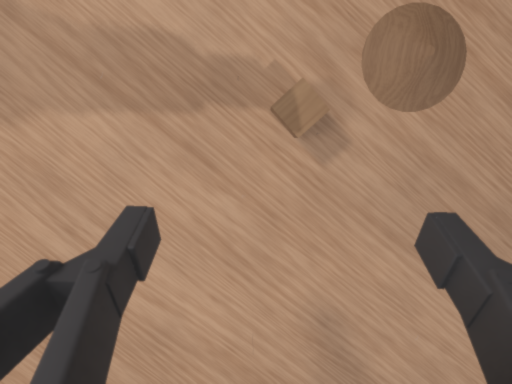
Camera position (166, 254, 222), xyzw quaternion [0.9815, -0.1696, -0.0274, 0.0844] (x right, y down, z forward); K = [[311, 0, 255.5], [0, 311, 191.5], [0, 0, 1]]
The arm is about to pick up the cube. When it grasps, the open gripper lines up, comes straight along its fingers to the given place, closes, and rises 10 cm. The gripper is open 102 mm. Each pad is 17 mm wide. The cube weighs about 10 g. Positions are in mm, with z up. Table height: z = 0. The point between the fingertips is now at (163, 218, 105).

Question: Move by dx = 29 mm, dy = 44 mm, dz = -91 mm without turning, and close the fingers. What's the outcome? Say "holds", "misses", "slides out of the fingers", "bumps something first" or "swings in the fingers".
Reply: holds

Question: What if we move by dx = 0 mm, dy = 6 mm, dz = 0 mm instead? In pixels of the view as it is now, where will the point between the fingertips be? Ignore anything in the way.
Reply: (283, 212)

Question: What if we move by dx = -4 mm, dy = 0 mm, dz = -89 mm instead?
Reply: (271, 190)

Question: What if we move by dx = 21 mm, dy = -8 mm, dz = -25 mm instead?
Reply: (331, 213)
